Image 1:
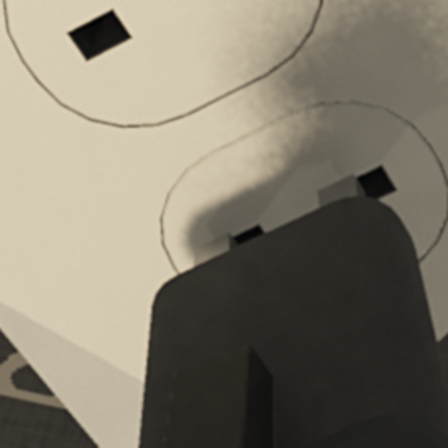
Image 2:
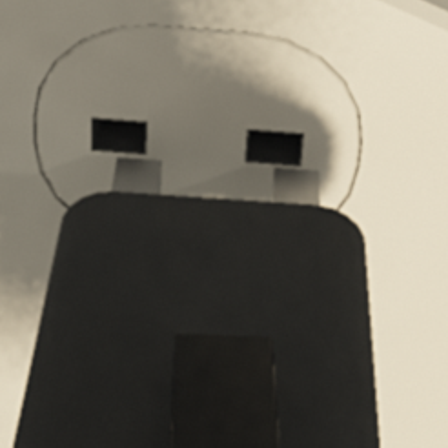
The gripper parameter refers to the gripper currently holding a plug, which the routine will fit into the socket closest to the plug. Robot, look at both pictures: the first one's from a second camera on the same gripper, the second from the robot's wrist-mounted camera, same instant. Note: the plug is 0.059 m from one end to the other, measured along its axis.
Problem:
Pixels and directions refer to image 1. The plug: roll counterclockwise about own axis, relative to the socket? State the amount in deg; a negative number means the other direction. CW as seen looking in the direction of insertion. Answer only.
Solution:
0.0

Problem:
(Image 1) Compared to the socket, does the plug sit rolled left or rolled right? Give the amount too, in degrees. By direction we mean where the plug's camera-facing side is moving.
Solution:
0.0°

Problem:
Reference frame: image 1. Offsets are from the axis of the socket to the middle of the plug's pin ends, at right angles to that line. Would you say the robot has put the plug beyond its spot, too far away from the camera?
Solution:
No

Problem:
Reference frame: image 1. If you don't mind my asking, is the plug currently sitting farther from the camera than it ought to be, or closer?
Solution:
closer

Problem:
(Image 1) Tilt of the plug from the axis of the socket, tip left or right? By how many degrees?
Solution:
1.8° right

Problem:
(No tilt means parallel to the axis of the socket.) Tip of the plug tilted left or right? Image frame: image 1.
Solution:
Right

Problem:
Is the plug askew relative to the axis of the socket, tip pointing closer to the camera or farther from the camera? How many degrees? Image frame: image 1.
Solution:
2.1° farther

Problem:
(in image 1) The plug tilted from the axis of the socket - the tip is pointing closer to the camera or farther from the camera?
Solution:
Farther

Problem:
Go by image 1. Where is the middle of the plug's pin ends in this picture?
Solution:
x=278, y=219

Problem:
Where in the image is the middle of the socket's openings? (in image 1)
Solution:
x=306, y=217

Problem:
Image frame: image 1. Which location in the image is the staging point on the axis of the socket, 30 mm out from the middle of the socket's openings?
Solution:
x=325, y=350

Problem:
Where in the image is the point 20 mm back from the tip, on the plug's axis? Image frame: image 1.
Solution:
x=283, y=301

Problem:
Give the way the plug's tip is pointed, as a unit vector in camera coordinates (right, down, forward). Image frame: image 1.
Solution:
[-0.03, -0.38, 0.92]

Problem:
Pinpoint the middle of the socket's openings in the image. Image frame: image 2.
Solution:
x=196, y=142

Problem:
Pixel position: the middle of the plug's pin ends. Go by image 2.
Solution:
x=217, y=172

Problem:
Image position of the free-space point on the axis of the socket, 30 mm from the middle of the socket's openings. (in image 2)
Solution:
x=178, y=286

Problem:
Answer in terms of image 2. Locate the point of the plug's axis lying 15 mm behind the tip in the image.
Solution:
x=212, y=246

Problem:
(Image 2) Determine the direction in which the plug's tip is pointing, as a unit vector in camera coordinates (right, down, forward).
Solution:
[0.05, -0.47, 0.88]

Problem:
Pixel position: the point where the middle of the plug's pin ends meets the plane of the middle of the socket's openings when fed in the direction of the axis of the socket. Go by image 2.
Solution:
x=218, y=163

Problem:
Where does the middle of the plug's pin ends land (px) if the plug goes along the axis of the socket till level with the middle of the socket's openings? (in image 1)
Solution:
x=278, y=211

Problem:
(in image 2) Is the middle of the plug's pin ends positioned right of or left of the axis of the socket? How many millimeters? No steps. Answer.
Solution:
3.4 mm right

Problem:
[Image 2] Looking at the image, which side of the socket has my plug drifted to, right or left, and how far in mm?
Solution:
Right, 3.4 mm
